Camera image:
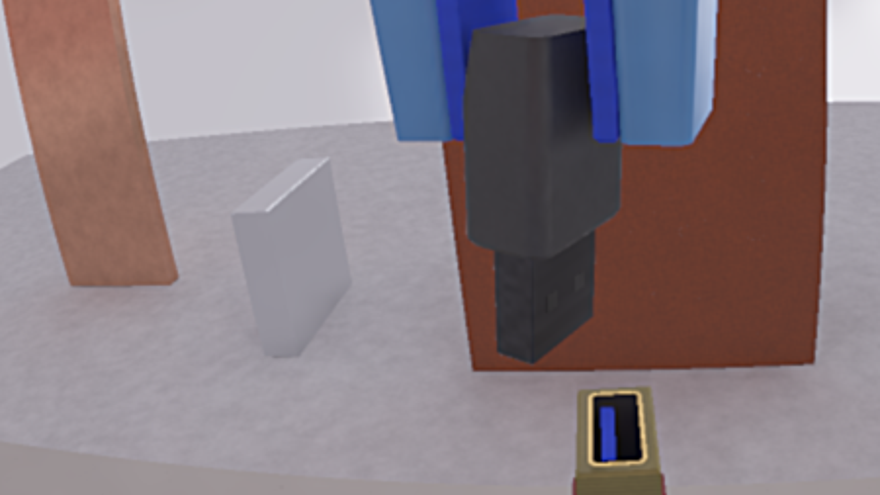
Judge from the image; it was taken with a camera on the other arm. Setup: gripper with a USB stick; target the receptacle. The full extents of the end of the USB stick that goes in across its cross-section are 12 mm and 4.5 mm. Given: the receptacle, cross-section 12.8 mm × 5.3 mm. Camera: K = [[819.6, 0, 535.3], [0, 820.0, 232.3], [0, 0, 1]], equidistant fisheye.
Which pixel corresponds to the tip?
(546, 335)
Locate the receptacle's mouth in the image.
(616, 426)
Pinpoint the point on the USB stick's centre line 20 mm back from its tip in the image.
(547, 147)
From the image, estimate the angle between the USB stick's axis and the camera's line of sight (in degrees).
61°
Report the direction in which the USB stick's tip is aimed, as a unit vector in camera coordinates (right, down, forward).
[0.00, 0.93, 0.38]
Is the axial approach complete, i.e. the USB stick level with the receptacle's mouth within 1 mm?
no
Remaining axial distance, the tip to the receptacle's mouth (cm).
1.1 cm
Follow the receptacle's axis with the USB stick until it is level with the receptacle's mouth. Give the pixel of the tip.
(555, 422)
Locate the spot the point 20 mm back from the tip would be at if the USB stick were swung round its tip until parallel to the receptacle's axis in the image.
(529, 147)
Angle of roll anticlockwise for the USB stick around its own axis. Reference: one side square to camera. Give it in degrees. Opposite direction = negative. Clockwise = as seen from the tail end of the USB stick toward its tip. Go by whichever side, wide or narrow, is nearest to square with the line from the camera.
-32
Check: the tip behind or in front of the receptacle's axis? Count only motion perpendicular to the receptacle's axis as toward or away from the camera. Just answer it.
behind
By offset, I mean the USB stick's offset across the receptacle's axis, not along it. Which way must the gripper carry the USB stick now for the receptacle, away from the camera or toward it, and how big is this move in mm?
Toward the camera, 2 mm.
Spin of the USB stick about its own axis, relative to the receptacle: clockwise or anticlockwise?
clockwise
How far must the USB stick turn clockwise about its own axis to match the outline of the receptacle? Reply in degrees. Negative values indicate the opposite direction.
-30
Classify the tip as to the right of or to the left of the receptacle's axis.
left
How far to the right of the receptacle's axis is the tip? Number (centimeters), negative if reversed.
-0.7
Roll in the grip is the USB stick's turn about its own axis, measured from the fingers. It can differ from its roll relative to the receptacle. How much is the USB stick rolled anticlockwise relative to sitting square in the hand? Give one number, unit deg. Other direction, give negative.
-13
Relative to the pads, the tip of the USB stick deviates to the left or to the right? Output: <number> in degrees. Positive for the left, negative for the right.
5
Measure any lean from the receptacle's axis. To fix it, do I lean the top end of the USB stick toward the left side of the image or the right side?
Left side
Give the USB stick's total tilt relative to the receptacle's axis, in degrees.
5°
